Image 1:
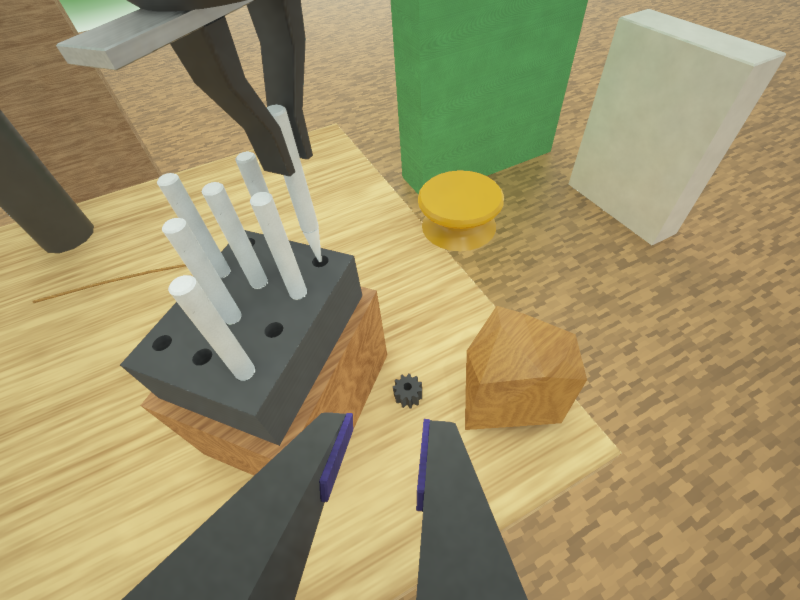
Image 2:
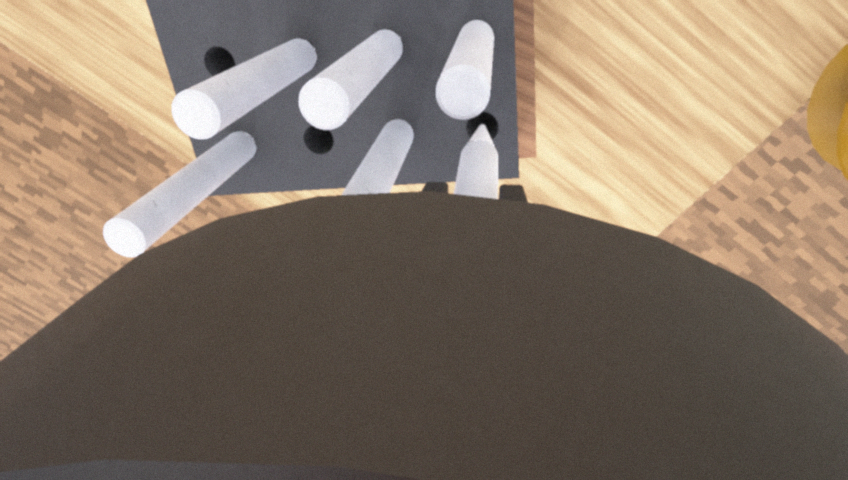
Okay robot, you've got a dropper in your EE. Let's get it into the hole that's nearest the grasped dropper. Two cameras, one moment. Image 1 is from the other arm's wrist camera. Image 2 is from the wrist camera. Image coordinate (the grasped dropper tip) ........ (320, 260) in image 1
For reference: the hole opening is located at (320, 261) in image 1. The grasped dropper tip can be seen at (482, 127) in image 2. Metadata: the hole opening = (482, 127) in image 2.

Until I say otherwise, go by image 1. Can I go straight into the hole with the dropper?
Yes. It's lined up and straight, so push it straight in.

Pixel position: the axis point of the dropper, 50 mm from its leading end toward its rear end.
(301, 200)

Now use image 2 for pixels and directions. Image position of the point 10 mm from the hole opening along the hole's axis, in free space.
(481, 136)

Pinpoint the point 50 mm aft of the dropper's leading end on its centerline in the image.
(476, 183)

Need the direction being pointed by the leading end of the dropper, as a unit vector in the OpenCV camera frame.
[0.12, -0.47, 0.87]

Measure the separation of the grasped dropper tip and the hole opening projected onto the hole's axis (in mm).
0.2 mm

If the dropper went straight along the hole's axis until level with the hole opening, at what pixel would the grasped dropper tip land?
(482, 127)

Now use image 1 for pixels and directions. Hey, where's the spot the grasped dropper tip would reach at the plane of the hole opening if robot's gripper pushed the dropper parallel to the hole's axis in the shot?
(320, 261)
